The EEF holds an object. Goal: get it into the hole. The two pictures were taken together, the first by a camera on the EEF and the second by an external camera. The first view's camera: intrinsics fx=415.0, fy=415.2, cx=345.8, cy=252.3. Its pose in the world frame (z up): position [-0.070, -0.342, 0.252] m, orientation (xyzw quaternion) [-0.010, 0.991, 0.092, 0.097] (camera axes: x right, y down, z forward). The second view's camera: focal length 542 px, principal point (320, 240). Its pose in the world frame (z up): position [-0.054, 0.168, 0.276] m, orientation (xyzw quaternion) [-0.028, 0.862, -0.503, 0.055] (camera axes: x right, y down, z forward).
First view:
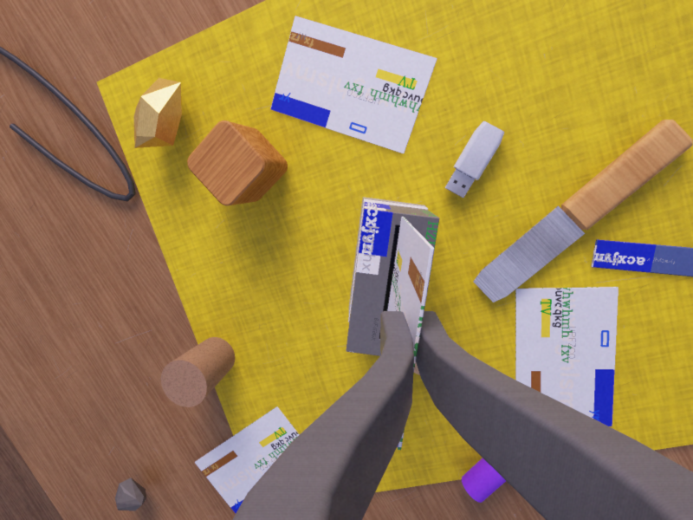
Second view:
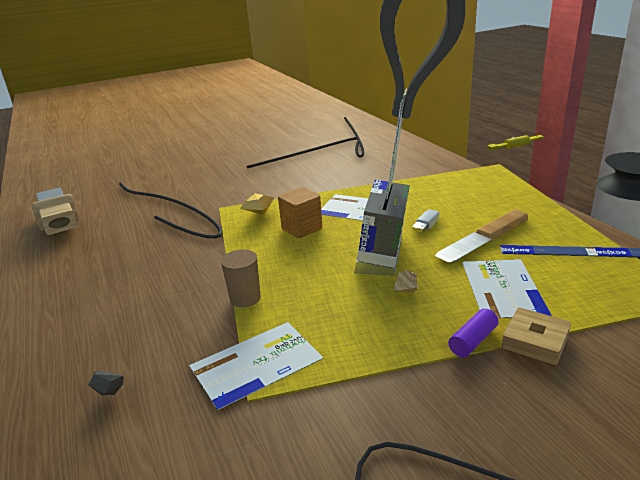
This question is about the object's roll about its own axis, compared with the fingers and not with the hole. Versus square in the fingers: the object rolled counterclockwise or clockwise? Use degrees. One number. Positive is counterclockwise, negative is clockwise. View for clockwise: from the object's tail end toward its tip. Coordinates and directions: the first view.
-7
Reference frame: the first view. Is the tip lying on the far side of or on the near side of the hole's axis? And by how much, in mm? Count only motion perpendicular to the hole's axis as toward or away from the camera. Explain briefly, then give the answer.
The first view: tip at (393, 275), hole at (390, 283)
The second view: tip at (389, 188), hole at (387, 196)
Let g be the gap along the axis, d the offset away from the first view's camera, and s the offset to the right in the first view
s ≈ 2.4 mm
In the first view it looks -3.4 mm out along the axis: 0.28 g + 0.96 d - 0.02 s = -3.4
In the second view it looks 7.9 mm out along the axis: 0.9 g - 0.41 d + 0.13 s = 7.9
Solving: g = 6.0 mm, d = -5.3 mm
Answer: Near side, 5.3 mm
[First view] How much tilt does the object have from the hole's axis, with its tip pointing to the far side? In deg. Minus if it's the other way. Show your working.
If it were straight, the object would be seen about 15° from end-on
It's seen about 14° from end-on
Its tail end leans 15 - 14 = 1° to the near side, so its tip points to the far side
Answer: 1
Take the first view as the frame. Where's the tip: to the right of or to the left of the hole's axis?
Right
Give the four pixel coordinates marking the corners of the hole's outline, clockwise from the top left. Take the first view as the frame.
(395, 224), (402, 225), (385, 339), (379, 338)
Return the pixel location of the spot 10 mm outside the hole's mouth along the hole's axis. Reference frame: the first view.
(391, 290)
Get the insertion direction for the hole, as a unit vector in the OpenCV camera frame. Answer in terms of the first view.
[0.05, -0.20, 0.98]
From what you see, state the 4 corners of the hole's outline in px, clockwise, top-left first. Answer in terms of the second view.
(389, 184), (392, 184), (385, 210), (382, 209)
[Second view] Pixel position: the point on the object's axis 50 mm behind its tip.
(397, 136)
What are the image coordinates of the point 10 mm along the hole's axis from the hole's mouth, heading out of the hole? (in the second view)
(389, 186)
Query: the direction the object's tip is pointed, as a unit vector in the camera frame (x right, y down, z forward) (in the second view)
[-0.08, 0.87, 0.49]
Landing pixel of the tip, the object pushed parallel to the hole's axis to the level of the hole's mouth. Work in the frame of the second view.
(388, 194)
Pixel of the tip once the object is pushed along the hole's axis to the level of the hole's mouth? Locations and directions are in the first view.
(392, 272)
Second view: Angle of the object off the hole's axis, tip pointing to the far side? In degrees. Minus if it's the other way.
-2
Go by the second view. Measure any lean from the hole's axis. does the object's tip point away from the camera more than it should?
no
